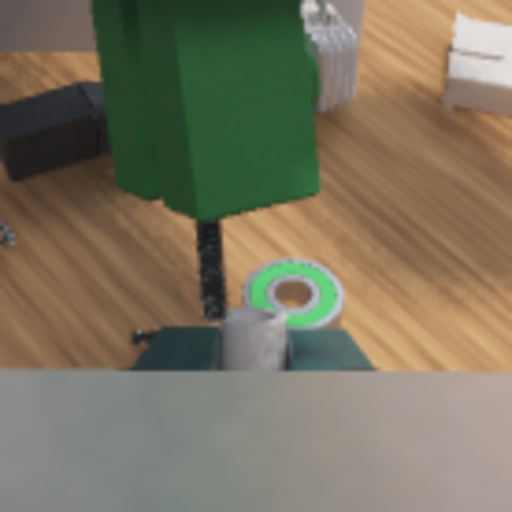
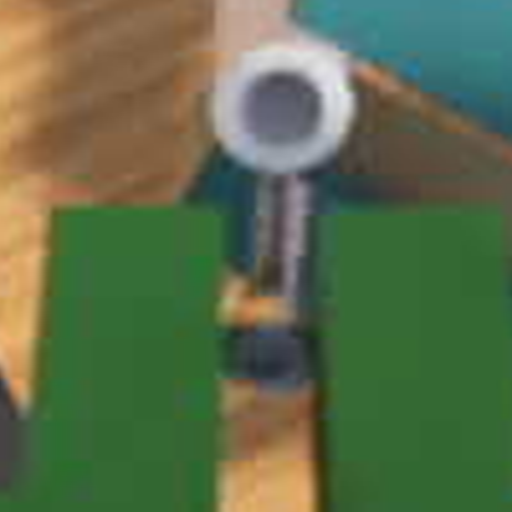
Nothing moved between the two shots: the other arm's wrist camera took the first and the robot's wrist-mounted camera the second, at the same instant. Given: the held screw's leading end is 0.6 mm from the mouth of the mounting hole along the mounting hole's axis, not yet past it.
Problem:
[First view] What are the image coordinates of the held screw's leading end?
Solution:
[215, 316]

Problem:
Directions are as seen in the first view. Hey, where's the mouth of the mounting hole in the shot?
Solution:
[253, 316]

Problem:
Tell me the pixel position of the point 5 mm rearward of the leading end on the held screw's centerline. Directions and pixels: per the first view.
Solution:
[212, 271]

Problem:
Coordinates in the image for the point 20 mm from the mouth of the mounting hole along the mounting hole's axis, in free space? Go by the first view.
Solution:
[254, 133]

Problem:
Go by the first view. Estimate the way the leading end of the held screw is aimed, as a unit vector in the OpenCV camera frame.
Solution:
[0.07, 0.96, 0.28]

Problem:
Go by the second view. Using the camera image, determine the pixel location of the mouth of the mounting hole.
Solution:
[281, 109]

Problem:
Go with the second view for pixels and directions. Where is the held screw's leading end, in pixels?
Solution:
[282, 193]

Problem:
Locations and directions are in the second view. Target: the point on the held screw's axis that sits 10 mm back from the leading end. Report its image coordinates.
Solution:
[273, 294]

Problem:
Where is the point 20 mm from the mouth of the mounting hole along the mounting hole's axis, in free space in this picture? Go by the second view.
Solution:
[287, 297]

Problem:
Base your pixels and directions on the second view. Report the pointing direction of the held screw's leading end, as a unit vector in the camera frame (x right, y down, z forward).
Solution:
[0.11, -0.62, 0.78]

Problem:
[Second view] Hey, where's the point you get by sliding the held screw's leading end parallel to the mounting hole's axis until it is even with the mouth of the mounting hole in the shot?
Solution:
[282, 188]

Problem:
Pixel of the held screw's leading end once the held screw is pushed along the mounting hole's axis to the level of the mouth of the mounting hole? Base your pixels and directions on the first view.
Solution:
[215, 322]

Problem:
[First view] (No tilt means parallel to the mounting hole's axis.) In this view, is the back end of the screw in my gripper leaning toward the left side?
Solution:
Yes

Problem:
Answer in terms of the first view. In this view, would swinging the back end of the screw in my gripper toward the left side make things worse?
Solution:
Yes

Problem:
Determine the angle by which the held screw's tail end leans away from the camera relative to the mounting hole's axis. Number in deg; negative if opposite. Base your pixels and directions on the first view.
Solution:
1

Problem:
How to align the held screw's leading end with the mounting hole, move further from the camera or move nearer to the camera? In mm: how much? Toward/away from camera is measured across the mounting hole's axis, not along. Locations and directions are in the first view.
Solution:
Further, 2.3 mm

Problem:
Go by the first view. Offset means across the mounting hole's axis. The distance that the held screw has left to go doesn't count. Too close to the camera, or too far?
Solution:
Too close.

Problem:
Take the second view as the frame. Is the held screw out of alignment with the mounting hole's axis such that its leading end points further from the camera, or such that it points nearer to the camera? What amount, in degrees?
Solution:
Nearer, 3°

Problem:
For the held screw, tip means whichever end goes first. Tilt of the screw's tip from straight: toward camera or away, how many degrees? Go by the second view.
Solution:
Toward, 3°
